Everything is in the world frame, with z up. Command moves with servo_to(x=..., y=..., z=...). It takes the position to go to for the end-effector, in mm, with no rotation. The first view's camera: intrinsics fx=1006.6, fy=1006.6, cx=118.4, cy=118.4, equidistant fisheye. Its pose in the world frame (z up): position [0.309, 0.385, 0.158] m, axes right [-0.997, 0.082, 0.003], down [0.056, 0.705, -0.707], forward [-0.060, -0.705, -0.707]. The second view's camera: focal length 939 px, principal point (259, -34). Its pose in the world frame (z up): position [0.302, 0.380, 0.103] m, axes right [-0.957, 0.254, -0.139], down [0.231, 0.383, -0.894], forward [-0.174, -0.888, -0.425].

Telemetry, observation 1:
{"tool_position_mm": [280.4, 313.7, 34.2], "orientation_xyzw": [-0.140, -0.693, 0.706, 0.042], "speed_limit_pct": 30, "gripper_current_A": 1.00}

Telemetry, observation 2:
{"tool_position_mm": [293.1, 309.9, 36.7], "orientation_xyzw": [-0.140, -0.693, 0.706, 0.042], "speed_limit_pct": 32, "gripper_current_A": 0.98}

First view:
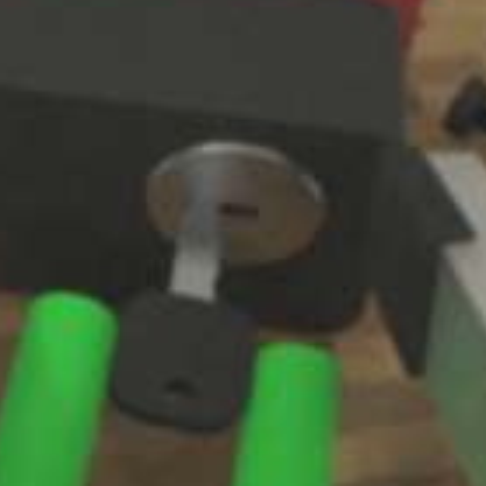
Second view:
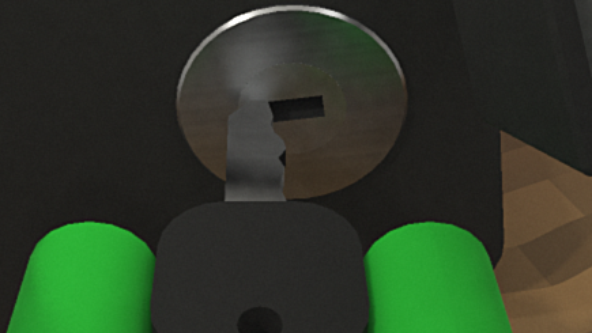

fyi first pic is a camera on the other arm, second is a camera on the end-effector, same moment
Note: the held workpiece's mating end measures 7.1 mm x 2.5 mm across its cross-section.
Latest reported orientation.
[-0.140, -0.693, 0.706, 0.042]
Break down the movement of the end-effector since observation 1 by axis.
[12.7, -3.8, 2.5]
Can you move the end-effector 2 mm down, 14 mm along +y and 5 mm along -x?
servo_to(x=288.1, y=323.9, z=34.7)
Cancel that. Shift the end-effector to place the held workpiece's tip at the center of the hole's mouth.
servo_to(x=289.2, y=310.7, z=36.0)
